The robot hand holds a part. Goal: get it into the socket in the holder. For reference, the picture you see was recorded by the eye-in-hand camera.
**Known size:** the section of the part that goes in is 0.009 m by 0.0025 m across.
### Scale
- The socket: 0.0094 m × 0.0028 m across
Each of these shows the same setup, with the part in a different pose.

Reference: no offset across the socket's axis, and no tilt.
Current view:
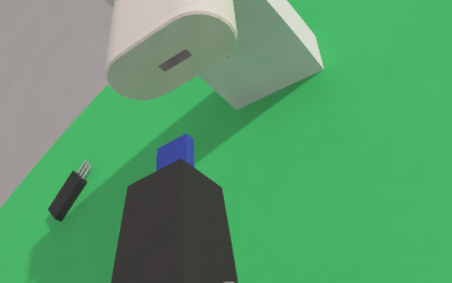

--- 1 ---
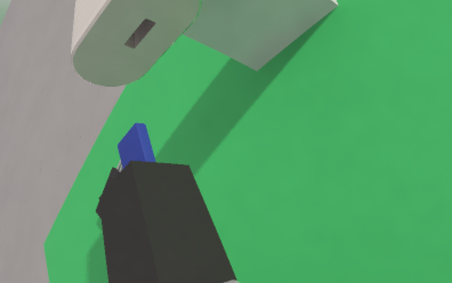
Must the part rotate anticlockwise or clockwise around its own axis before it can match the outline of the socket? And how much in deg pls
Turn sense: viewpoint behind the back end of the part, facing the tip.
clockwise, 3 degrees
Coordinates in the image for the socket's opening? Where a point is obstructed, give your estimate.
[139, 34]

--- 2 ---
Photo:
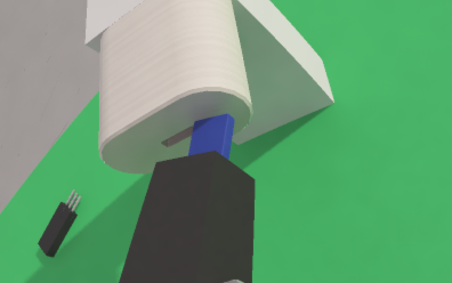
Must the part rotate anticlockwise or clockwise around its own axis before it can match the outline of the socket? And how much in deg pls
0 degrees
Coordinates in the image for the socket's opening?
[180, 136]

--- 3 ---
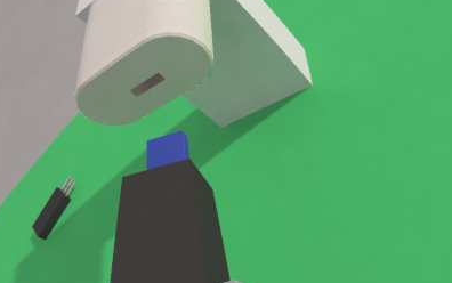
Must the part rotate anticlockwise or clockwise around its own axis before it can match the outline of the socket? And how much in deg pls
anticlockwise, 17 degrees
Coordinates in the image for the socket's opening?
[147, 85]
